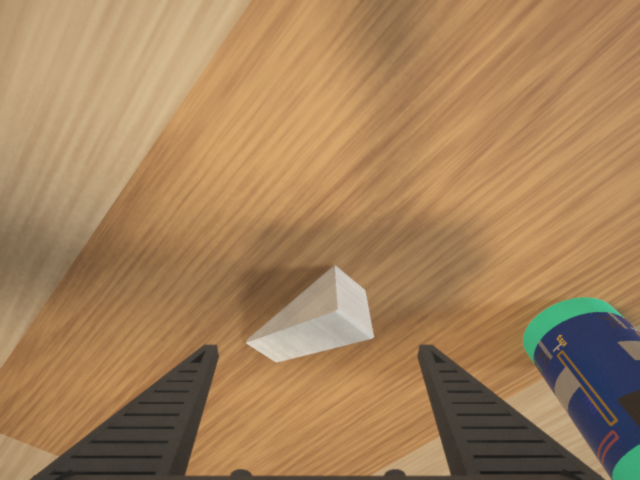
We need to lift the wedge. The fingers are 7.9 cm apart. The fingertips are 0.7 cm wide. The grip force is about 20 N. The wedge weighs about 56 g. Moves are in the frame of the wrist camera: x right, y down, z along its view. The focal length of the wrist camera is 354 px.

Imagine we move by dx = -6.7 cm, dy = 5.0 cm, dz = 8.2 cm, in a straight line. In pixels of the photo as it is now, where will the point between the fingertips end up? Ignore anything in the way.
[212, 389]

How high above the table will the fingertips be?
4.2 cm

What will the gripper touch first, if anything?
Nothing

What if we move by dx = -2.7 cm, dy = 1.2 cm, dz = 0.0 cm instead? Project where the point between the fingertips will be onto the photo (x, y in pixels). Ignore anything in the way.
[248, 380]

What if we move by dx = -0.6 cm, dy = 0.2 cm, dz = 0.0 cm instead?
[302, 355]

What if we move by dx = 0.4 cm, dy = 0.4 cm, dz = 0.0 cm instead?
[329, 361]

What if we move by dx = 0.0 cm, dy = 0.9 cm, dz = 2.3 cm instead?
[318, 353]

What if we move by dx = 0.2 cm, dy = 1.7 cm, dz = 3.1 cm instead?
[323, 365]

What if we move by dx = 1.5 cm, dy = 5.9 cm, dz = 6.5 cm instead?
[344, 417]

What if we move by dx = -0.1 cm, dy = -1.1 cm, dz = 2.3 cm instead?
[315, 310]
